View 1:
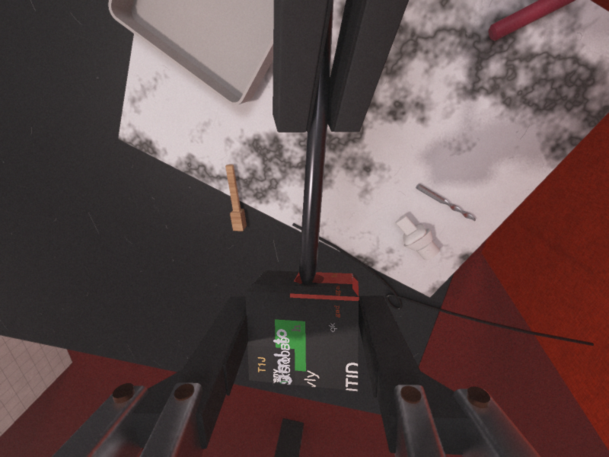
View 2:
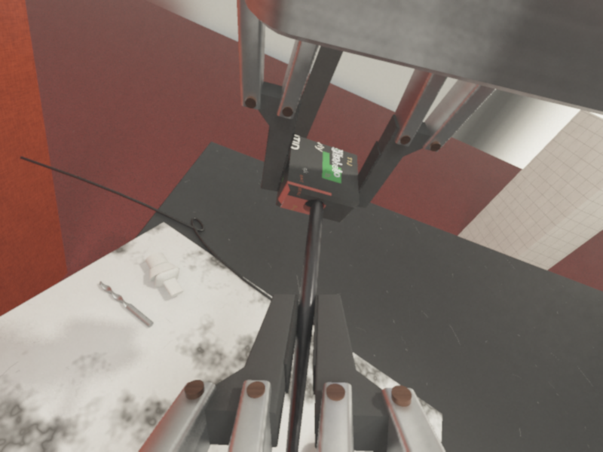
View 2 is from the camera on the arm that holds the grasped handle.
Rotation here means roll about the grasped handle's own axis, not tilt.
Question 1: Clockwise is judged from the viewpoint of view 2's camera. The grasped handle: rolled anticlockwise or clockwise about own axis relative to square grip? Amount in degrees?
clockwise, 24°
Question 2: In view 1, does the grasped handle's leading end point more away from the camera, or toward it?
away
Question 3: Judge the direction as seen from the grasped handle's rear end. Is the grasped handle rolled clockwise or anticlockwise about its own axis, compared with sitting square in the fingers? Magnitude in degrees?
clockwise, 24°
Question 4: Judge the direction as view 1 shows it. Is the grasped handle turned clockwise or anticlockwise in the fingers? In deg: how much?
clockwise, 24°
